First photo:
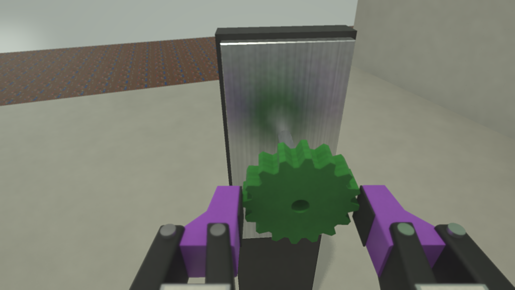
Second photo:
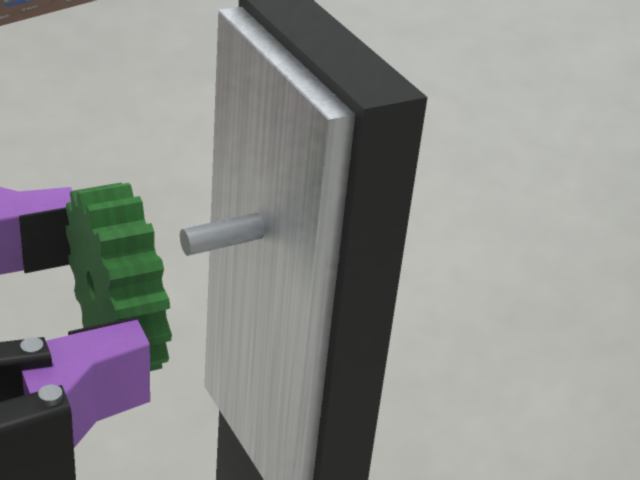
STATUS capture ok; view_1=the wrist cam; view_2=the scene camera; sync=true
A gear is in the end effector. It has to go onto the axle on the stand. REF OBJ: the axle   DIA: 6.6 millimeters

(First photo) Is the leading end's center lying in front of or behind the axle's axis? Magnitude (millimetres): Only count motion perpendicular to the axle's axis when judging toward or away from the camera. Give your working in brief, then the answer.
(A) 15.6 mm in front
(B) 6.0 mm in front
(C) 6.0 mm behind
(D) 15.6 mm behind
The first photo: leading end at (296, 185), axle at (290, 158)
The second photo: leading end at (141, 275), axle at (185, 242)
Let g be the gap along the axis, d the offset away from the first photo's camera, and s the offset to the right in the first photo
s ≈ -0.3 mm
In the first photo it looks 11.5 mm out along the axis: 0.59 g + 0.8 d = 11.5
In the second photo it looks 11.7 mm out along the axis: 0.95 g + 0.13 d - 0.3 s = 11.7
Solving: g = 11.4 mm, d = 6.0 mm
Final answer: C
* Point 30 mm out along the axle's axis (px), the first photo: (303, 207)
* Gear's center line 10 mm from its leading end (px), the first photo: (299, 202)
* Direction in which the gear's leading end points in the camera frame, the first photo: [0.01, -0.56, 0.83]
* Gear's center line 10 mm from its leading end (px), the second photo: (99, 283)
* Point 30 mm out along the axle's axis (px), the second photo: (61, 270)
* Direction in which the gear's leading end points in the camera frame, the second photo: [0.91, -0.19, 0.38]
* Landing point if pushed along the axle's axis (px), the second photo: (186, 264)
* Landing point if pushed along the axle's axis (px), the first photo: (292, 168)
